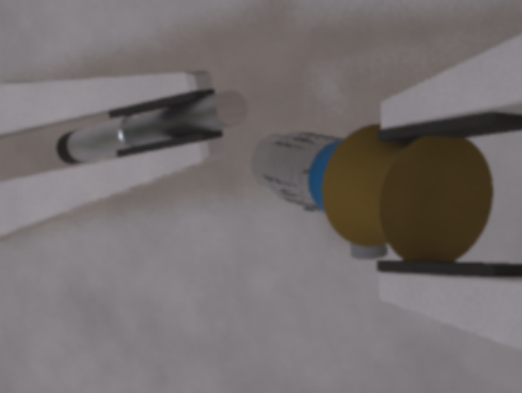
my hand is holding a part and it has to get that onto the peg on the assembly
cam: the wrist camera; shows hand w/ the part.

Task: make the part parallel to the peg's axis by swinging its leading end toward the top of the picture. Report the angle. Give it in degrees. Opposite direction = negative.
-10
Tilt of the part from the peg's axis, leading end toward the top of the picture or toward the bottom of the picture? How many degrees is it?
up, 10°
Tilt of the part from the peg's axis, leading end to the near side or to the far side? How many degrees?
far side, 7°
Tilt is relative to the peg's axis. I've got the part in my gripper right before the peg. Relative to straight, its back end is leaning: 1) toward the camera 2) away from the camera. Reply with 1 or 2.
1
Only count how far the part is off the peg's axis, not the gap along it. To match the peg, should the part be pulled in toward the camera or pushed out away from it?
Pulled in
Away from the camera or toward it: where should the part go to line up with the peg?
Toward it
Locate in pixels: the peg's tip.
[232, 108]
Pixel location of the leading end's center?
[276, 161]
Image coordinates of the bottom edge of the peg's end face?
[235, 125]
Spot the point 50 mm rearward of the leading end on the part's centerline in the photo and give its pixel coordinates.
[400, 191]
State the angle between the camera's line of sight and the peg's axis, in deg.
31°
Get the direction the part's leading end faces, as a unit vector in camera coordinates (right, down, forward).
[-0.37, -0.18, 0.91]
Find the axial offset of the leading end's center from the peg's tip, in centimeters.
0.78 cm
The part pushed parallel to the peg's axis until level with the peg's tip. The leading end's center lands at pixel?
[258, 164]
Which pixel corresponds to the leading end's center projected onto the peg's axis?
[248, 103]
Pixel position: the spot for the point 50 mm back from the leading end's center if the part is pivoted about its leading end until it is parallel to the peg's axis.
[420, 142]
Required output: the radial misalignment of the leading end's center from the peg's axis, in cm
1.53 cm
